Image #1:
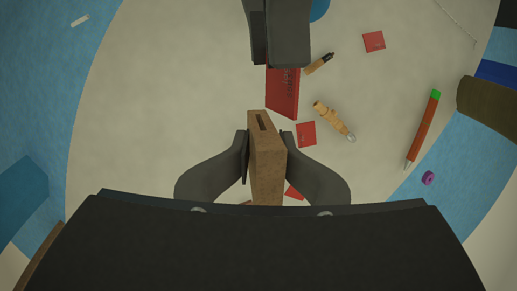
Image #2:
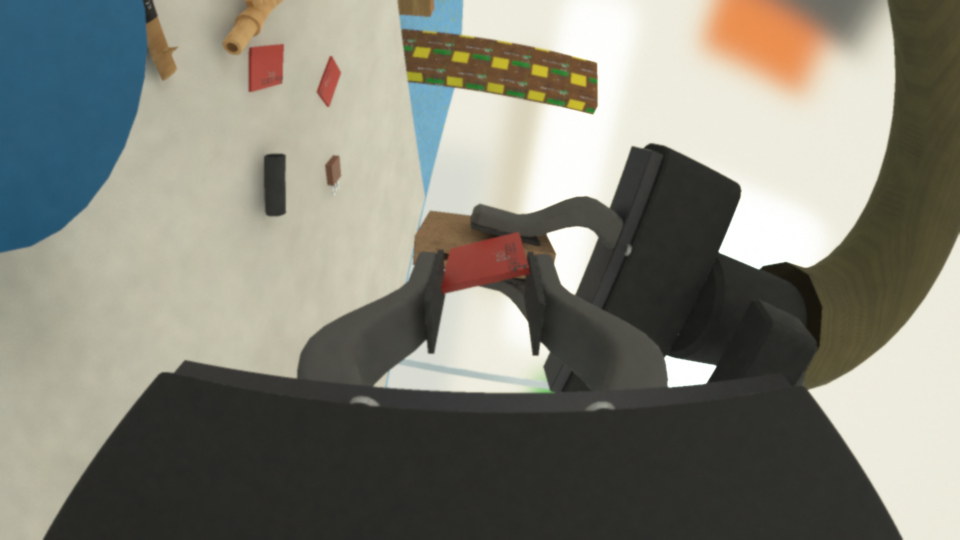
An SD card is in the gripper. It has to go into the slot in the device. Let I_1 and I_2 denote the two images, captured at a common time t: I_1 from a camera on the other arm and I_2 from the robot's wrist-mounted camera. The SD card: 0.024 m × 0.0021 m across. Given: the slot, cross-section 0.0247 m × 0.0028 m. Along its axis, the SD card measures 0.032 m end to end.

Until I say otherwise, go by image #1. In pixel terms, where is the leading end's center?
(279, 113)

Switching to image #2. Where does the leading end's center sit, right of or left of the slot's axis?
Right

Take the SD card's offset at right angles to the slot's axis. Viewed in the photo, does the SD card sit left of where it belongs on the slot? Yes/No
No

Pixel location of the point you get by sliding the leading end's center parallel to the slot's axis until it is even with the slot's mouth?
(485, 238)

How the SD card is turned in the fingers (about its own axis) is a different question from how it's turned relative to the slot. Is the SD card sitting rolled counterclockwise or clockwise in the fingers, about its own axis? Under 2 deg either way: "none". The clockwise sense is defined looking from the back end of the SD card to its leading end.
Counterclockwise

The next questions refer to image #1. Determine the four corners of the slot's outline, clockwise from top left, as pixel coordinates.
(254, 114), (260, 113), (266, 130), (260, 130)

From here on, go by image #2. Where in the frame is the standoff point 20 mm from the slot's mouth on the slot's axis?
(471, 283)

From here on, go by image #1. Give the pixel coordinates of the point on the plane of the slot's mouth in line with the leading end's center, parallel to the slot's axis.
(279, 123)

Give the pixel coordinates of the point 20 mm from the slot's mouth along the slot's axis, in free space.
(260, 80)

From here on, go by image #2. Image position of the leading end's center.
(485, 242)

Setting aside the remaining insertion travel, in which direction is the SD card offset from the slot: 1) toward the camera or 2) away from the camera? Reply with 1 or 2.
1

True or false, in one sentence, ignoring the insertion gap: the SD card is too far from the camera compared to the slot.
False, it is not too far from the camera.

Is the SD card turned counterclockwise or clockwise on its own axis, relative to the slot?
Counterclockwise

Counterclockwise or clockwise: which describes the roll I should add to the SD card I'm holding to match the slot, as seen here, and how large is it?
Clockwise, 22°.

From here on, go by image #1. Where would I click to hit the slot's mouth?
(260, 121)

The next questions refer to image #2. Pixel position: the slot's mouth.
(473, 260)

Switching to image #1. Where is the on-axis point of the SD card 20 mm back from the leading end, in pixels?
(281, 71)

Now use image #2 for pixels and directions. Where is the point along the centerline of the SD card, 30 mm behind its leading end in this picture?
(485, 278)

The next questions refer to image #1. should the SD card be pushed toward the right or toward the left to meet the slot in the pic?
toward the left

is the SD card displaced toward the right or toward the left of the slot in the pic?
toward the right
